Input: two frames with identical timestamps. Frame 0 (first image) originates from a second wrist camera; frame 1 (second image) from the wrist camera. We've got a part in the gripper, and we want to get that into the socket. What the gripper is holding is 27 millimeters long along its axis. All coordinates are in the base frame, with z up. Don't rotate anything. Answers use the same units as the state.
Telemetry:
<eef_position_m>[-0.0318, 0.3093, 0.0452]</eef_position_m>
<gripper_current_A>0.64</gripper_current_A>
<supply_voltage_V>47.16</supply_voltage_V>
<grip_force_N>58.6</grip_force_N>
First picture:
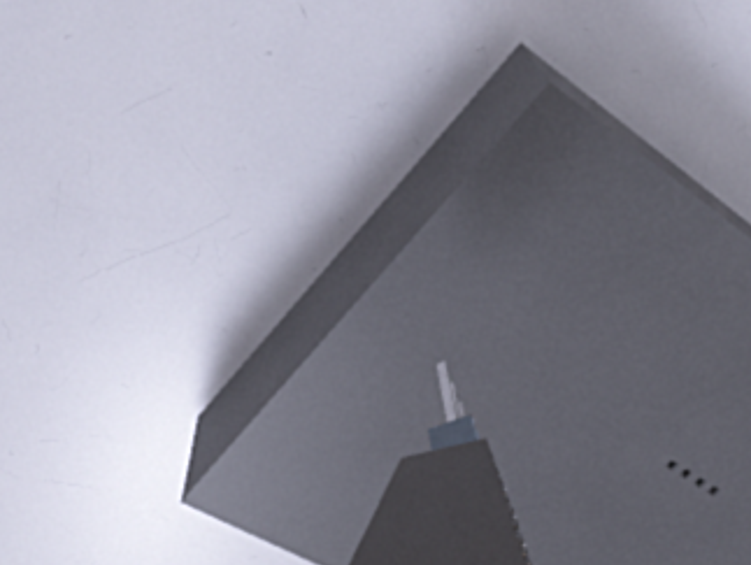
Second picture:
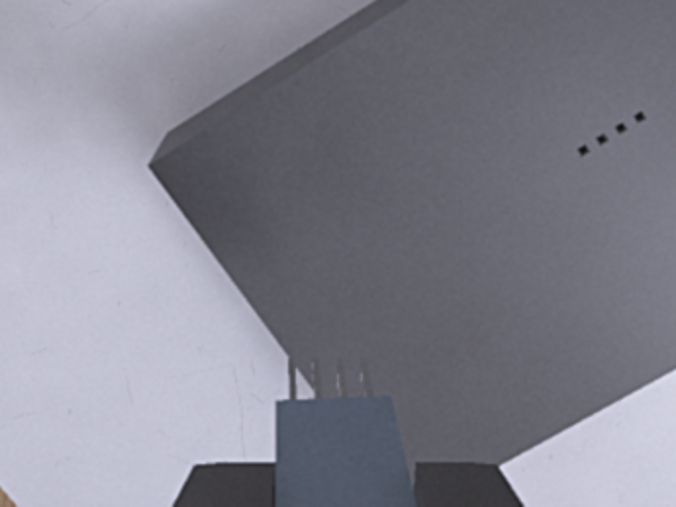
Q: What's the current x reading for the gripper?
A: -0.0318
